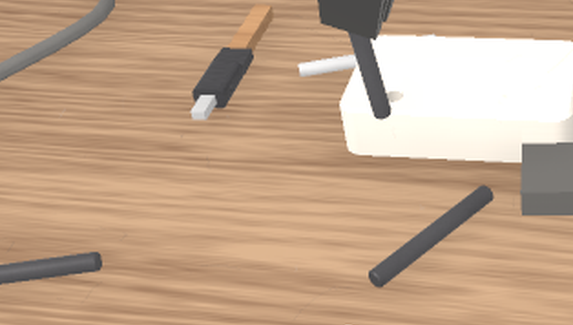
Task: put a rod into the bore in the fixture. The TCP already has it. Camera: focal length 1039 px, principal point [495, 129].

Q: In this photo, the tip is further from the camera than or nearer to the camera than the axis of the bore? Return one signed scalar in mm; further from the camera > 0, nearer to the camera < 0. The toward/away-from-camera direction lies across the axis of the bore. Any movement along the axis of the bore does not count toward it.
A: -13.4
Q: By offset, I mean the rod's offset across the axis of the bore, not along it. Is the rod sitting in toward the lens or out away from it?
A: in
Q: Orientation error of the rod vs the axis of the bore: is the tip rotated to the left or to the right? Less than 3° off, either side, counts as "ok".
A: Right
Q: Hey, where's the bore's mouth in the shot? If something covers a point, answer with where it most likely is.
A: [393, 95]
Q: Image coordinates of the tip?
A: [383, 114]
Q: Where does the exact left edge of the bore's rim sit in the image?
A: [383, 97]
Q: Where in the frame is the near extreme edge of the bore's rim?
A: [394, 101]
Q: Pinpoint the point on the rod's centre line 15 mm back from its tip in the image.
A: [371, 74]
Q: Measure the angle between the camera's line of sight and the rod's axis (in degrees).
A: 56
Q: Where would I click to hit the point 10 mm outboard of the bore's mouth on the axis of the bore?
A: [389, 69]
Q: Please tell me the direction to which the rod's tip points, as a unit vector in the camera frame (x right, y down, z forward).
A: [0.18, 0.79, 0.59]
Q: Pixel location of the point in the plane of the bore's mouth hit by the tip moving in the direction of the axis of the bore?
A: [384, 122]
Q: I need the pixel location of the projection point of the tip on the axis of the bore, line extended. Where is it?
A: [392, 88]
